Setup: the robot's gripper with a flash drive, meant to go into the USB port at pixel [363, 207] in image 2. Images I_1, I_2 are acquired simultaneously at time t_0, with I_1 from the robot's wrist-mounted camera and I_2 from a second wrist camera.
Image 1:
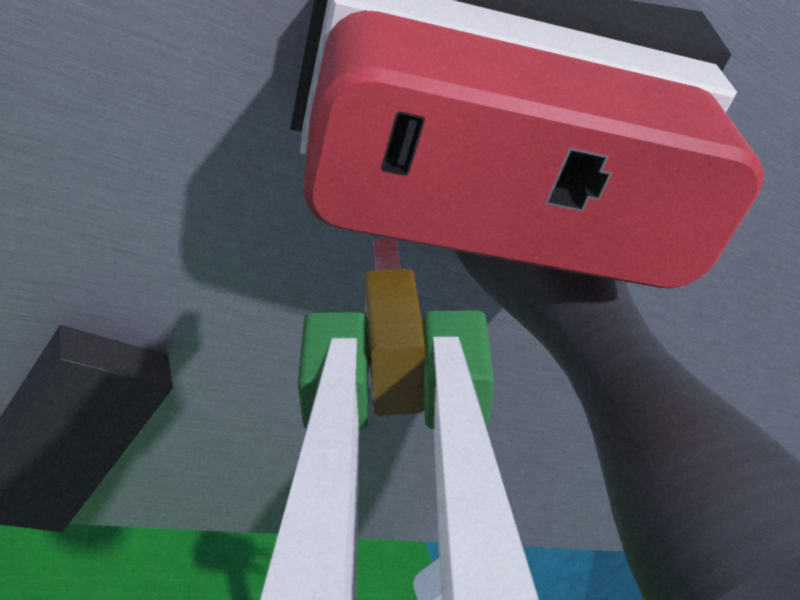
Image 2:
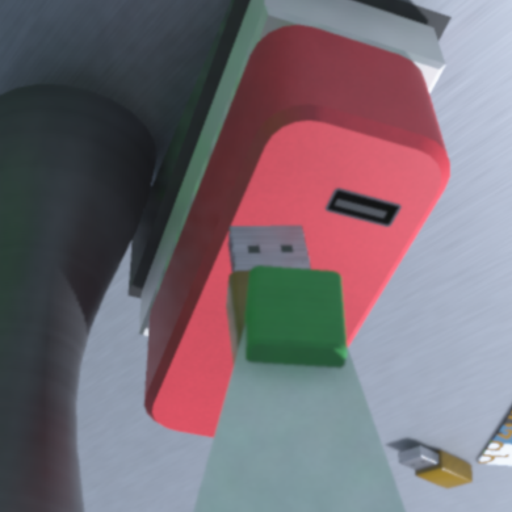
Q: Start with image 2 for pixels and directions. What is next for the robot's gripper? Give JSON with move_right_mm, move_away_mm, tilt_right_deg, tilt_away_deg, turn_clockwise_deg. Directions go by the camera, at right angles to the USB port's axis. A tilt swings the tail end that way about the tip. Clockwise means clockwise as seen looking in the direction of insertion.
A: {"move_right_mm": 17.2, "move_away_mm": 7.9, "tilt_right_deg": -4, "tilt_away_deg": -3, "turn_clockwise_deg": 15}
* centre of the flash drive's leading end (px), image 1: (385, 265)
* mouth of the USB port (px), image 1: (402, 144)
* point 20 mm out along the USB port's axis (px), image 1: (407, 204)
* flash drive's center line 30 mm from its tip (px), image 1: (397, 367)
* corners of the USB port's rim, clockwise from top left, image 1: (398, 113), (423, 118), (406, 174), (382, 169)
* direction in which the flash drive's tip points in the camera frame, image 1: [-0.08, -0.58, 0.81]
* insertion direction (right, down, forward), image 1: [-0.04, -0.65, 0.76]
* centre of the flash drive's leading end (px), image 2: (264, 234)
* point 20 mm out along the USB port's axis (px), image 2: (377, 285)
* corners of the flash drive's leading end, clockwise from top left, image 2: (229, 224), (302, 224), (299, 244), (227, 245)
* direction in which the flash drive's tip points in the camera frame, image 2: [-0.14, -0.73, 0.67]
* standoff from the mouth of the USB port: 13 mm
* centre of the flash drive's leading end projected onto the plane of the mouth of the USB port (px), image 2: (261, 185)
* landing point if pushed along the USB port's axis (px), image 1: (383, 225)
